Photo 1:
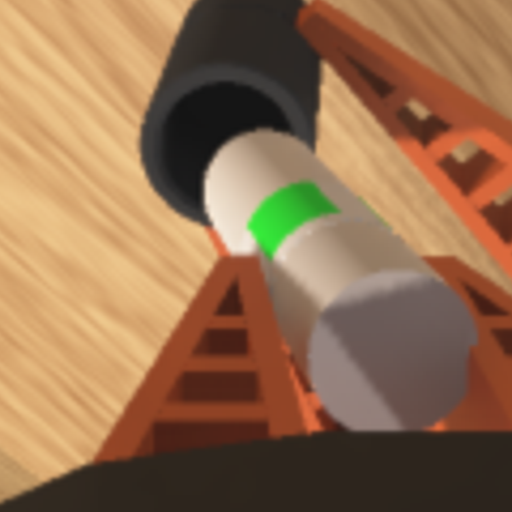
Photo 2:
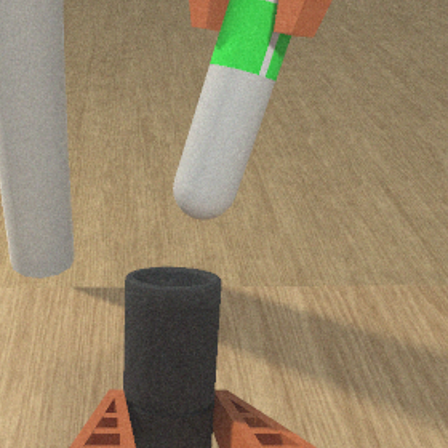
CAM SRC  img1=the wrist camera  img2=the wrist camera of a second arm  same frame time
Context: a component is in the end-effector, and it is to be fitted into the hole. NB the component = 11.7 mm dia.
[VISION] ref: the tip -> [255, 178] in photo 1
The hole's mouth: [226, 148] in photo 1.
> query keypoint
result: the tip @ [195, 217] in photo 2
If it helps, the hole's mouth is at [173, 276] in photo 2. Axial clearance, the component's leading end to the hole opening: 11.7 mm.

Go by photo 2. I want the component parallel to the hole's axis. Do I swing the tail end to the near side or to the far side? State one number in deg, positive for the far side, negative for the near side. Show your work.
If it were straight, the component would be seen about 82° from end-on
It's seen about 81° from end-on
Its tail end leans 82 - 81 = 1° to the near side, so its tip points to the far side
Answer: +1
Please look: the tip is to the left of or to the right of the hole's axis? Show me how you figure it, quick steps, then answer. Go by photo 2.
Tip at [195, 217], hole at [173, 276]
Gap along the axis ≈ 11.7 mm
Pushed straight in, it lands at [192, 278]
Its miss has a component of 19.2 px right
Scale that way ≈ 5.22 px/mm
Offset = 19.2 / 5.22 = 3.7 mm
Answer: right
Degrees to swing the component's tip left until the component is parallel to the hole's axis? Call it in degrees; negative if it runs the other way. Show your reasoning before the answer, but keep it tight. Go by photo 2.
Tip at [195, 217]
30 mm back along its center line: [249, 50]
If it were straight, that would be at [203, 45]
The difference has a component of 46.4 px right
At about 5.92 px/mm, that's 46.4 / 5.92 = 7.8 mm
Its tail end leans asin(7.8 / 30) = 15° that way, so its tip points left
Answer: -15
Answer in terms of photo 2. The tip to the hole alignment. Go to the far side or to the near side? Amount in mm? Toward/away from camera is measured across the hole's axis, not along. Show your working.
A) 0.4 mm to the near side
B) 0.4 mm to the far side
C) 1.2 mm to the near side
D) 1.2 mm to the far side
Photo 2: tip at [195, 217], hole at [173, 276]
Photo 1: tip at [255, 178], hole at [226, 148]
Let g be the gap along the axis, d the offset away from photo 2's camera, and s the offset to the right in photo 2
s ≈ 3.7 mm
In photo 2 it looks 11.1 mm out along the axis: 0.97 g + 0.23 d = 11.1
In photo 1 it looks 2.2 mm out along the axis: 0.33 g - 0.67 d - 0.66 s = 2.2
Solving: g = 11.7 mm, d = -1.2 mm
Answer: D
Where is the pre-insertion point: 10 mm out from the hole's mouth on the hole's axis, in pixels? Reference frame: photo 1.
[218, 180]
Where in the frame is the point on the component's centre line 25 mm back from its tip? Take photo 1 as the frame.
[308, 245]
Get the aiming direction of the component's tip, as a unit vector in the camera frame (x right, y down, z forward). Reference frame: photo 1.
[-0.10, -0.14, 0.98]
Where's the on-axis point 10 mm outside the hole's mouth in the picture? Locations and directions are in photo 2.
[175, 225]
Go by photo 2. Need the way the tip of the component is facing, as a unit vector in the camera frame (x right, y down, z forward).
[-0.25, 0.91, 0.33]
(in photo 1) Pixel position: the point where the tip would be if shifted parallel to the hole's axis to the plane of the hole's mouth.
[262, 140]
